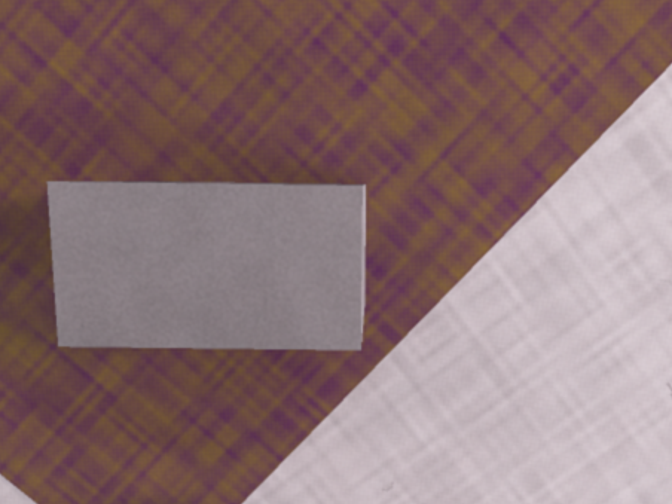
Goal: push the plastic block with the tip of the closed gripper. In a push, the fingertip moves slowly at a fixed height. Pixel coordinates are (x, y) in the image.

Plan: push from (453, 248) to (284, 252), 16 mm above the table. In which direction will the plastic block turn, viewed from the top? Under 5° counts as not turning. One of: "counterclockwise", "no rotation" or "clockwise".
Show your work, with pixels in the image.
In the image, it goes mostly left.
The center of mass is at (232, 254).
The push's line passes through the center of mass.
Pushing left, through the center of mass, slides it with almost no turn.
Answer: no rotation
